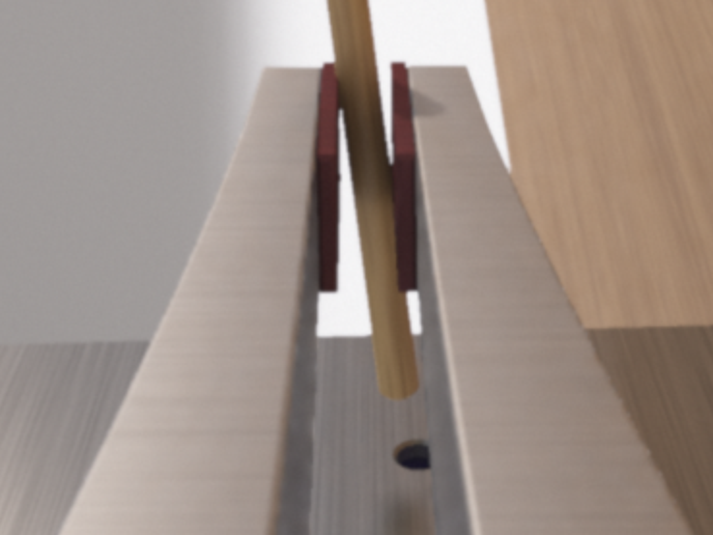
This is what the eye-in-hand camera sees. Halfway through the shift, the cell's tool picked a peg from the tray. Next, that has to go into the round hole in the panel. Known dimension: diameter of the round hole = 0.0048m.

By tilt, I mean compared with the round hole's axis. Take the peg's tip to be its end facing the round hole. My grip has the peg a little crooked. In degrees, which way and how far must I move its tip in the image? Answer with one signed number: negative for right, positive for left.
5°
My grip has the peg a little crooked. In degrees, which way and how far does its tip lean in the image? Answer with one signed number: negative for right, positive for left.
-5°
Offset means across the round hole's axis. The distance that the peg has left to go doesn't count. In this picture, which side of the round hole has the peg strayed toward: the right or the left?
It has strayed toward the left.
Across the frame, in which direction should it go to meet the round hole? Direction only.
right
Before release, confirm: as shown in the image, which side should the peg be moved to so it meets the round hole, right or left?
Right
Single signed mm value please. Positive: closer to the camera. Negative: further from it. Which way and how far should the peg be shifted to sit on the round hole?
1
